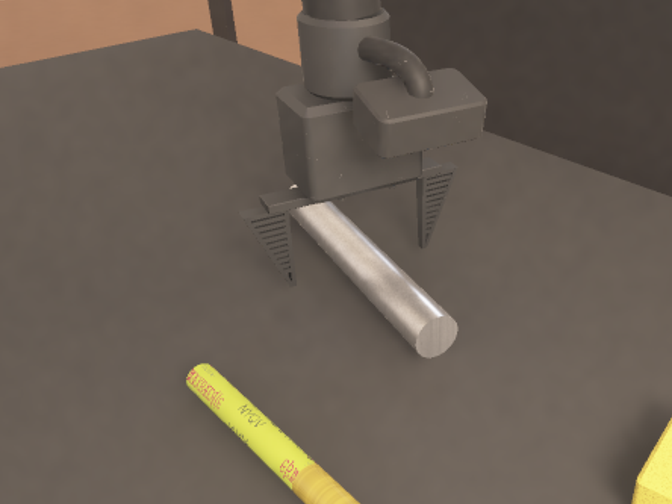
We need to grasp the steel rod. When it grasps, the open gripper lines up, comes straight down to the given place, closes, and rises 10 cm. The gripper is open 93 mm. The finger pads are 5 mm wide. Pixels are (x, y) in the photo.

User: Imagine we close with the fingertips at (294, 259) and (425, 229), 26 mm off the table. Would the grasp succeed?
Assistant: No
